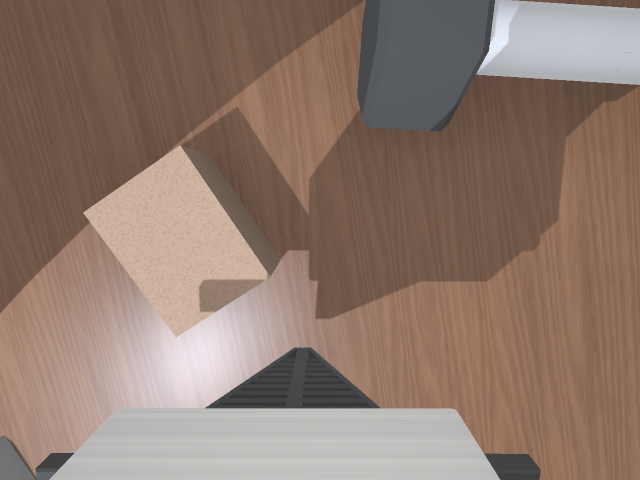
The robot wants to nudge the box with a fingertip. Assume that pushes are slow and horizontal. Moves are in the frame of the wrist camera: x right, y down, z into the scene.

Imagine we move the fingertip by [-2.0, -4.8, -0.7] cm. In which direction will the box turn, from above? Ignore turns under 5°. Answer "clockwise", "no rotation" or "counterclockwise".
counterclockwise

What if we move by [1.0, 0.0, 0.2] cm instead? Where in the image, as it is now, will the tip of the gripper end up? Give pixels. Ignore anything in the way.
[323, 350]

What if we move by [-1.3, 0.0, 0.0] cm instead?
[275, 352]

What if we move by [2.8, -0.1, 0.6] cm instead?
[363, 346]
